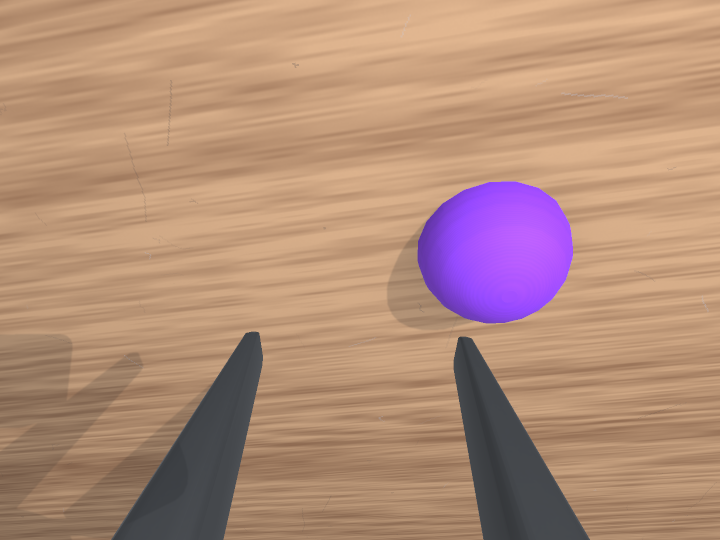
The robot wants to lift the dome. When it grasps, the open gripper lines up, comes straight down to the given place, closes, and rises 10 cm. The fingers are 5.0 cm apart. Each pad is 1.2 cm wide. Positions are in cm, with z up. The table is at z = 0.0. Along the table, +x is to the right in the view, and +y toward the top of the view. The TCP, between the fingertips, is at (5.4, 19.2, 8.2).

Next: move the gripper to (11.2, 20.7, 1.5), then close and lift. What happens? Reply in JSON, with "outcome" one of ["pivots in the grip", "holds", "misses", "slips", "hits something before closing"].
{"outcome": "misses"}

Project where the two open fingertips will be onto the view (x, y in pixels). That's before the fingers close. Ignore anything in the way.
(453, 179) and (596, 182)

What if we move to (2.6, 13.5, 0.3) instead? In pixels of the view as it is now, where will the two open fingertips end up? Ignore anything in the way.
(248, 306) and (355, 309)

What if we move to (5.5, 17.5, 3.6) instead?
(293, 286) and (432, 289)

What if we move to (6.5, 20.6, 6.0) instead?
(308, 250) and (489, 254)

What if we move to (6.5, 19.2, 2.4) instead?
(320, 227) and (460, 230)

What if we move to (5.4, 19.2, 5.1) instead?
(279, 272) and (440, 276)

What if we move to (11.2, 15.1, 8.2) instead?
(465, 440) and (627, 444)

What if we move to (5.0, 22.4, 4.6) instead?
(253, 170) and (433, 174)
